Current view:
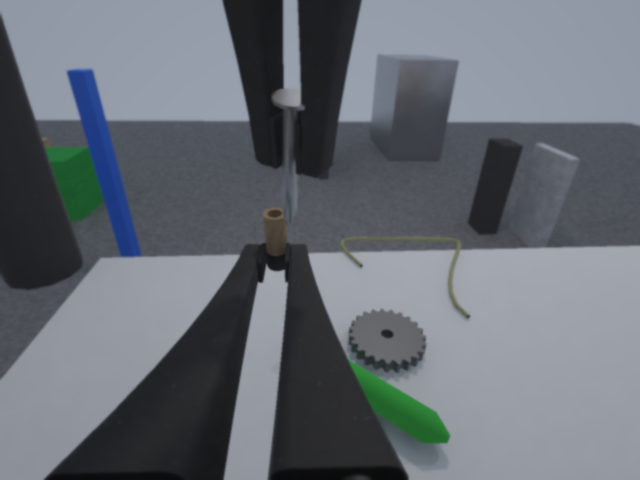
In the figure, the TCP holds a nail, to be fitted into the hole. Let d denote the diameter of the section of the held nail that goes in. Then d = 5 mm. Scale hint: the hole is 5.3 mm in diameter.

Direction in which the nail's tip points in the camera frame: [-0.08, 0.71, 0.70]
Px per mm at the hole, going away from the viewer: 1.4
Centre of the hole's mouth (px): (274, 213)
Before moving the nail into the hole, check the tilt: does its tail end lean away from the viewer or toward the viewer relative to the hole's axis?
Toward
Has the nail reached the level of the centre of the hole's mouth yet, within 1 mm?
Yes
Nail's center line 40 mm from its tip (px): (292, 113)
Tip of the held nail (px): (288, 226)
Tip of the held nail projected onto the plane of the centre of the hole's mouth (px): (288, 227)
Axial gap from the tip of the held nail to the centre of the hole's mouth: 0.4 mm
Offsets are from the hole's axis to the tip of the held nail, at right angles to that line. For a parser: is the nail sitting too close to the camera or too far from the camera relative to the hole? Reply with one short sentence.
It is too close to the camera.
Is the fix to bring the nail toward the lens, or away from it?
Away from the lens, 9.3 mm.
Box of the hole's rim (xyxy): [267, 209, 282, 217]
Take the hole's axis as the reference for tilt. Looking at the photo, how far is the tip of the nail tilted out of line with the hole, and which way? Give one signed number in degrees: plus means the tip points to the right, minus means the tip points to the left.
-3.0°
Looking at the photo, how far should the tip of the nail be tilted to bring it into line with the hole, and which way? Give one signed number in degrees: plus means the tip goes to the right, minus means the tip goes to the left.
3.0°
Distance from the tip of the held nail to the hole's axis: 10.4 mm
